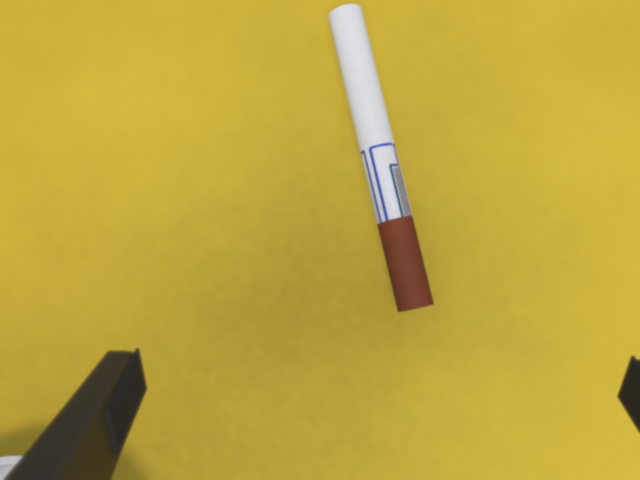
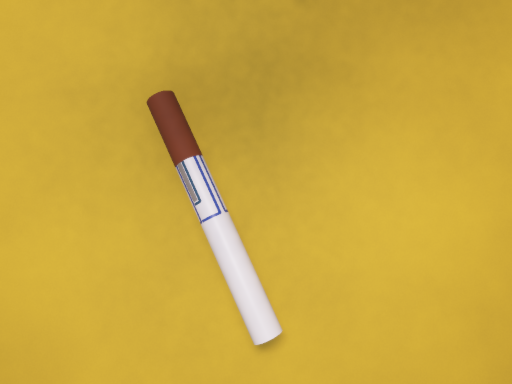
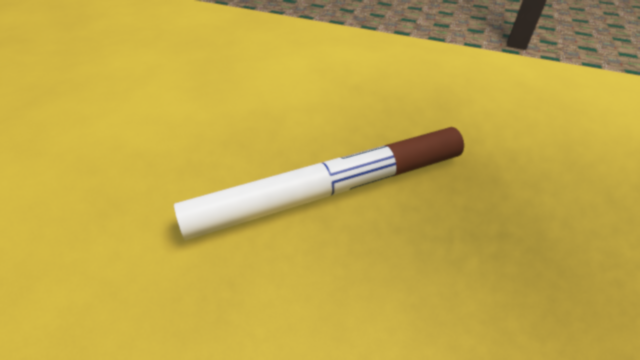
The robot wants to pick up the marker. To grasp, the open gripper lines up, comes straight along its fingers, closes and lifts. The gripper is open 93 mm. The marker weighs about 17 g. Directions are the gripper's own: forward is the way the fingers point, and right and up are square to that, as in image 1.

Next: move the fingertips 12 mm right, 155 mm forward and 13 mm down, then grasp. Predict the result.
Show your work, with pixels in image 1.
Open fingertips: (278, 155) and (486, 157)
Their height above the table: 11 mm
Way in: clear.
The fingers overlap it by 10 mm from their tips.
Width at the pads: 16 mm
Once gripped, the pads press on it about 20° from head-on.
Weight: about 17 g
Center of mass: (379, 157)
The pads can hold that.
Answer: It's held firmly, and lifts cleanly.

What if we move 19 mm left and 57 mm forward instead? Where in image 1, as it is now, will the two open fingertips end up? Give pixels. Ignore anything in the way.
(137, 231) and (464, 234)

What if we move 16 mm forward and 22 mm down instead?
(177, 393) and (568, 400)

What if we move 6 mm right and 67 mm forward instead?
(229, 216) and (541, 219)
